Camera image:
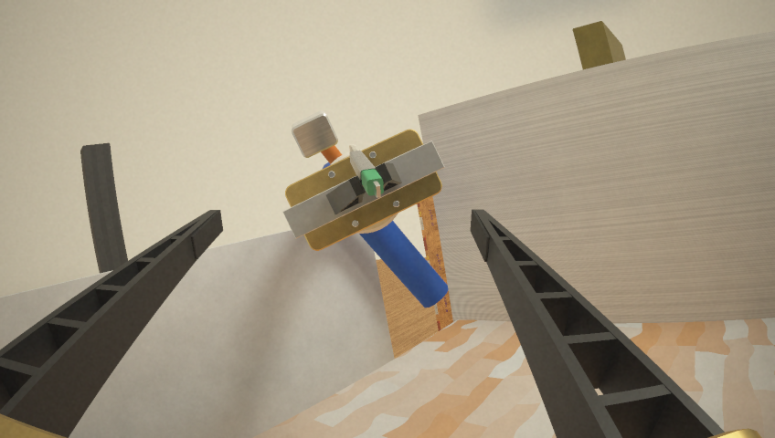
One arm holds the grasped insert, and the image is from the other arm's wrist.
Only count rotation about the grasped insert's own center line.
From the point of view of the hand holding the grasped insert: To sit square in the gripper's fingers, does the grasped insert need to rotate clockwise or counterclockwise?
Clockwise

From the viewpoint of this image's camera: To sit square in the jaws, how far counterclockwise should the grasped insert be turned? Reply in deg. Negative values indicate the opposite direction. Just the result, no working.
18

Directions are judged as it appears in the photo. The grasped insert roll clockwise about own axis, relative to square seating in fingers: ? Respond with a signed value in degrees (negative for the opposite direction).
18
